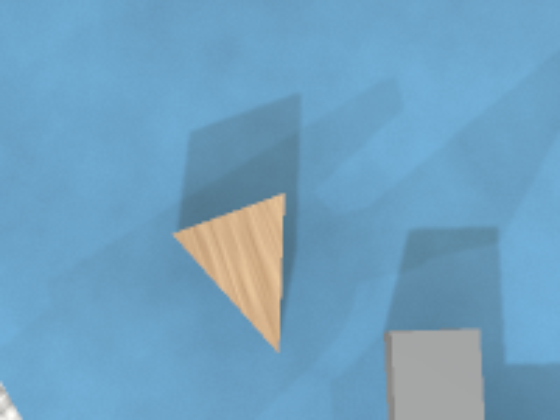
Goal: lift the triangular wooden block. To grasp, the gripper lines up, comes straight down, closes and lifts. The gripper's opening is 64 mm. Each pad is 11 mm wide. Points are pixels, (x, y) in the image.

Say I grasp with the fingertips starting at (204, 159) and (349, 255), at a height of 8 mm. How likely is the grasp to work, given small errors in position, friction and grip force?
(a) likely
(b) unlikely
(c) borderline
c
